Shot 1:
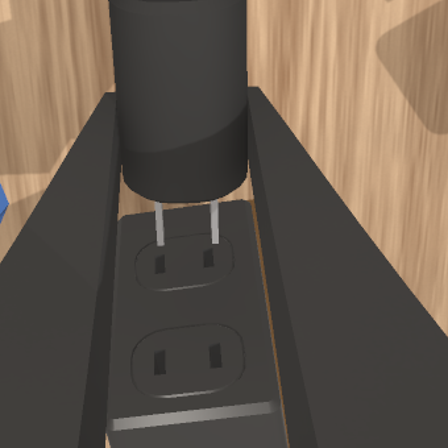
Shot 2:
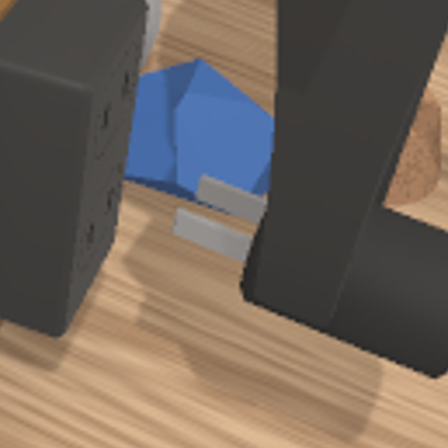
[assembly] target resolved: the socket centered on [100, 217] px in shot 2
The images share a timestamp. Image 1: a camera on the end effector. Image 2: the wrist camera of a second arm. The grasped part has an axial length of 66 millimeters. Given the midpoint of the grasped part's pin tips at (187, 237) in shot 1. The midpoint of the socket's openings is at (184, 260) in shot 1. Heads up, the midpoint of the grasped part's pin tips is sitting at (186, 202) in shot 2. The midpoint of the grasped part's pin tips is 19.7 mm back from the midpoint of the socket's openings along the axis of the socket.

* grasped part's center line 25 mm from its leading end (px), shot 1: (183, 147)
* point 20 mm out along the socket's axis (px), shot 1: (171, 198)
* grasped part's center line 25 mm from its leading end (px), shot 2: (293, 245)
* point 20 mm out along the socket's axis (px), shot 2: (182, 244)
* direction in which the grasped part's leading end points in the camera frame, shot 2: [-0.85, -0.34, 0.40]
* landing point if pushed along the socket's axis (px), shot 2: (101, 176)
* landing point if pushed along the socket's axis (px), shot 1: (200, 301)
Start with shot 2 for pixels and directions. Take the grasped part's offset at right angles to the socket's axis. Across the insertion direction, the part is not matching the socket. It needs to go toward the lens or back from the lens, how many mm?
Back from the lens, 13.6 mm.
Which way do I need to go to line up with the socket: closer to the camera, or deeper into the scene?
Deeper into the scene.
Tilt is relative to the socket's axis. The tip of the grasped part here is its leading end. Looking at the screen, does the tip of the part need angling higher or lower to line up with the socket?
Lower
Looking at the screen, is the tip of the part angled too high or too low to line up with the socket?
Too high
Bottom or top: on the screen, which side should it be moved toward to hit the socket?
bottom
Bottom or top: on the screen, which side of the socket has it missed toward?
top
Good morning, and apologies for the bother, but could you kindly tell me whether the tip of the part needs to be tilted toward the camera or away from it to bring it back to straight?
Toward
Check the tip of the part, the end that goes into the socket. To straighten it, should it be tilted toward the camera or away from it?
Toward the camera
